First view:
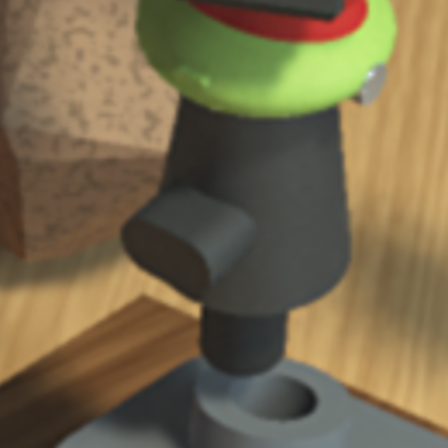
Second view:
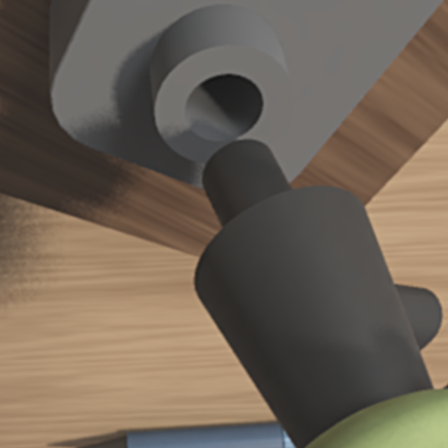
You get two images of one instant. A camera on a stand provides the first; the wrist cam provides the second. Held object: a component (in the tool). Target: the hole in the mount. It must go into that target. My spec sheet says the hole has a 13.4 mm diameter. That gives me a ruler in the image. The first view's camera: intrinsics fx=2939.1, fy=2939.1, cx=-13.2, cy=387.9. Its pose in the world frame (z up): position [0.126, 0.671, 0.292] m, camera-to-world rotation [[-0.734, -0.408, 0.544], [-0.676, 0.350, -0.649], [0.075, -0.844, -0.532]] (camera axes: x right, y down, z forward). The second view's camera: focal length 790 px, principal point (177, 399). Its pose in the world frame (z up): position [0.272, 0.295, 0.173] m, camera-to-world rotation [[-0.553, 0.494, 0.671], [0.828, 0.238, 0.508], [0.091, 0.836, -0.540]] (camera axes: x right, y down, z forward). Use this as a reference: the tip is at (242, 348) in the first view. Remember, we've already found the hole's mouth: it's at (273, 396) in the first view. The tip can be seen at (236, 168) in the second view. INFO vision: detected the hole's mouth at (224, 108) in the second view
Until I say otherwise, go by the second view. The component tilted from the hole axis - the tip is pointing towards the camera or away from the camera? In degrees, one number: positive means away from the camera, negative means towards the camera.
-5.6
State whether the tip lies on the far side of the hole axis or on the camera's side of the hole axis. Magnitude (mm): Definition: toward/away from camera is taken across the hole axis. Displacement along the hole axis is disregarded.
5.8 mm to the far side
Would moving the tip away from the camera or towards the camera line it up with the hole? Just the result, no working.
Towards
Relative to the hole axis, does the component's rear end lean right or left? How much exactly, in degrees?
12.1° right
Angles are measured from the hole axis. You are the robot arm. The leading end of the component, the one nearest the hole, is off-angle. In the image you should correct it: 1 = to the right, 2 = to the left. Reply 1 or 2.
1
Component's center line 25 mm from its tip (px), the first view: (251, 220)
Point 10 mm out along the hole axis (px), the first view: (282, 339)
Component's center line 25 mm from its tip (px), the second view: (292, 279)
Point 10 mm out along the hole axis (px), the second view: (231, 148)
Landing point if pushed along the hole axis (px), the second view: (230, 135)
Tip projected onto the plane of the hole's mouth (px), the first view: (235, 396)
